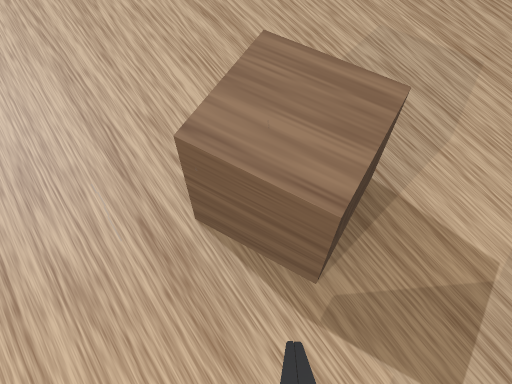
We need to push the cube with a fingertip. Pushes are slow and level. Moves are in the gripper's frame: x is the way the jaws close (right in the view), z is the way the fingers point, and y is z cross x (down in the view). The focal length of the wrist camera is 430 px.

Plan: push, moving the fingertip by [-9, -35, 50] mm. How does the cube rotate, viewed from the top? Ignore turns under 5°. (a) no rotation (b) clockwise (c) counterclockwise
b
